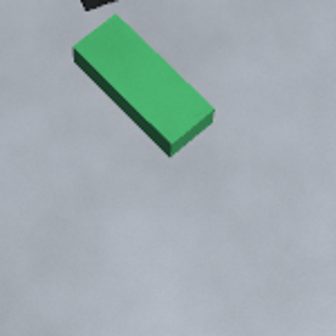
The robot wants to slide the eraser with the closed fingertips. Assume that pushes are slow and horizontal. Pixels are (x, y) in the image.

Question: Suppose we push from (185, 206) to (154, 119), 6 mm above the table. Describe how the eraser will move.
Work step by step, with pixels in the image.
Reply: In the image, it goes mostly up.
The center of mass is at (142, 84).
The push's line passes through the center of mass.
Pushing up, through the center of mass, slides it with almost no turn.
Answer: It slides along with almost no turn.
